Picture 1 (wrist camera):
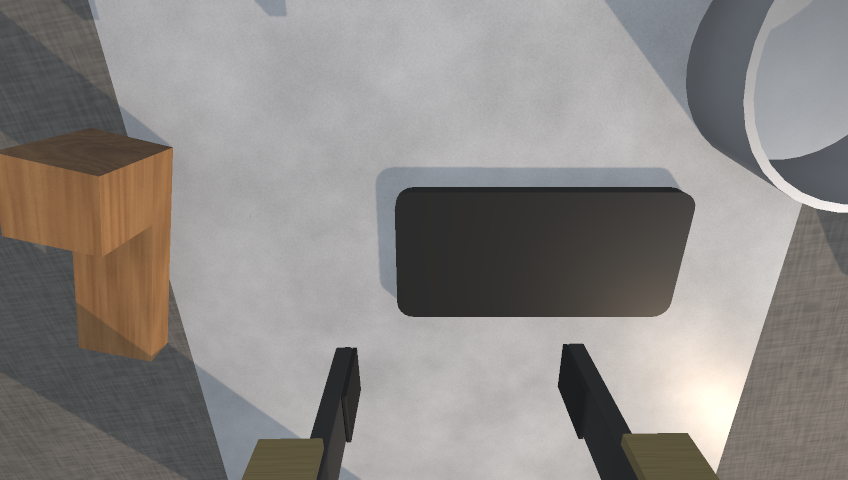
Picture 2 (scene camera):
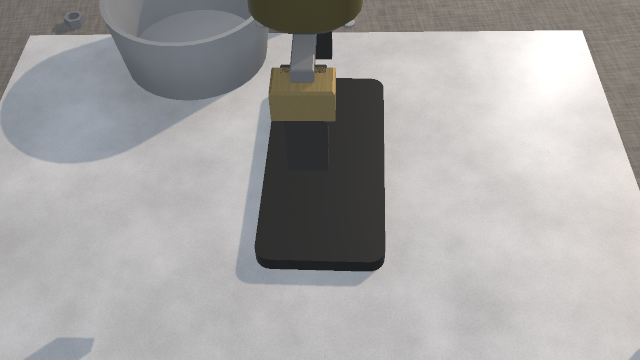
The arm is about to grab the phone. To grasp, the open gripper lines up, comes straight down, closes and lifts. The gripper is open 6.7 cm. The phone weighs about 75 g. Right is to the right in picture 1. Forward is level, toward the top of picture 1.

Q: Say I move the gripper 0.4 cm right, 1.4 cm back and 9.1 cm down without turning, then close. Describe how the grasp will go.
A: A finger hits the phone on the way in.

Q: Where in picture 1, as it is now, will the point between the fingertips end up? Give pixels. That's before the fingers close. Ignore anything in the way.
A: (454, 275)

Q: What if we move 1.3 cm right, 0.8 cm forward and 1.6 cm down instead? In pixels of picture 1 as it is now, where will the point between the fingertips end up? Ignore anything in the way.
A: (491, 320)

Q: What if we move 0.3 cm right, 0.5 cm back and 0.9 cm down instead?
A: (465, 362)
